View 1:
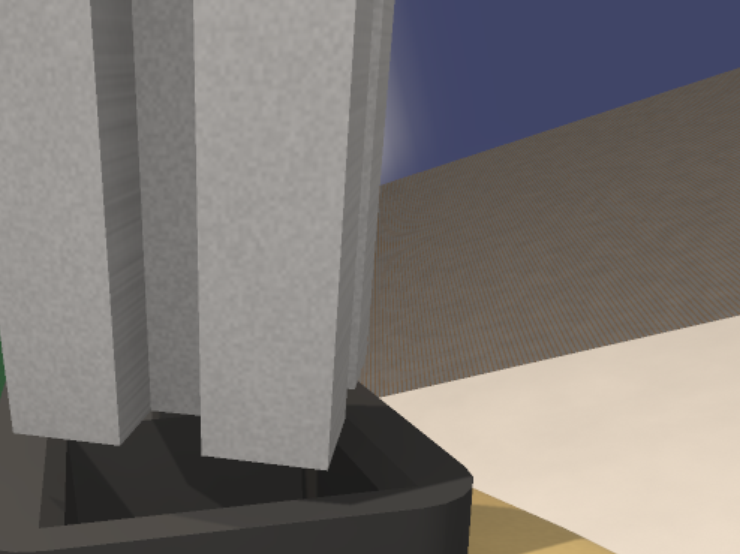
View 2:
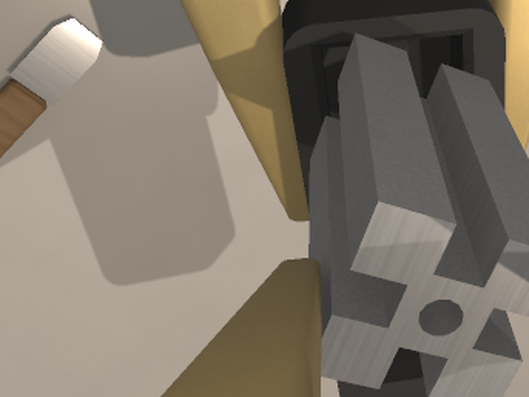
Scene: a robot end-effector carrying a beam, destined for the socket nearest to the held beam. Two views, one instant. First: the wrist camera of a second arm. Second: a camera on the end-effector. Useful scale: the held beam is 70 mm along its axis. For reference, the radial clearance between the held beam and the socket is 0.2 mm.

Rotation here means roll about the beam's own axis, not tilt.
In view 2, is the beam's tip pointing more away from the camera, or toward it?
Away

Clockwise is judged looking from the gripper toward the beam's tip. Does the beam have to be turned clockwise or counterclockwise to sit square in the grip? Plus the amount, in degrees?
24.6° counterclockwise

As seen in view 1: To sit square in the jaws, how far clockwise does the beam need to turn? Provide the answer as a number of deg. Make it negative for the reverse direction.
-24.6

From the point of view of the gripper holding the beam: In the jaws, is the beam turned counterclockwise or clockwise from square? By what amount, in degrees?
24.6° clockwise
